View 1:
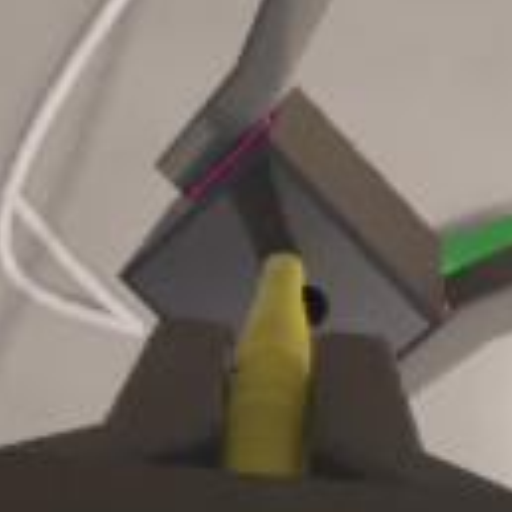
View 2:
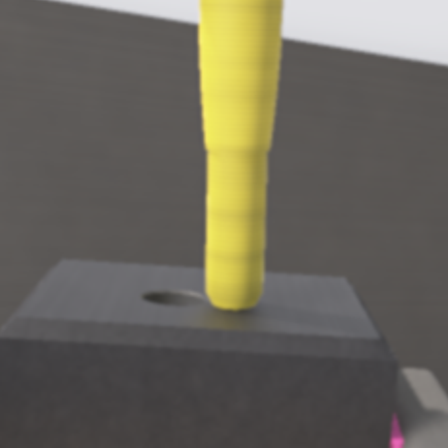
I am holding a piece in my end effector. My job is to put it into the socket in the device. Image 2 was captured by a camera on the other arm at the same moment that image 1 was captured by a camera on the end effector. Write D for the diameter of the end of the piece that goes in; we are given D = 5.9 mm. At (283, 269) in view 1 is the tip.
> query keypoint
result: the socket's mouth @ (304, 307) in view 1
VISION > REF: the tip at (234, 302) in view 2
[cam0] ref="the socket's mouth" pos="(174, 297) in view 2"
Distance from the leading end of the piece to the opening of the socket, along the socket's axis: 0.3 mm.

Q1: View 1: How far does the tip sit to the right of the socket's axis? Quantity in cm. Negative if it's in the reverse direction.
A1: -0.46
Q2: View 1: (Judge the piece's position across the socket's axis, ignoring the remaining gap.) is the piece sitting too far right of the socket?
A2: no
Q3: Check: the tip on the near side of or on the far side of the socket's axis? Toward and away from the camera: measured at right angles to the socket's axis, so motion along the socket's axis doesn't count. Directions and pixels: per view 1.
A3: near side
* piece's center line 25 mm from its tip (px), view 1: (276, 331)
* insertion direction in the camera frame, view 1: [0.10, -0.35, 0.93]
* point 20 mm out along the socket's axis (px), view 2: (187, 109)
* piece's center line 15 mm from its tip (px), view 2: (237, 161)
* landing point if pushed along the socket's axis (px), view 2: (234, 305)
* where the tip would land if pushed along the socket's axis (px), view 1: (283, 269)
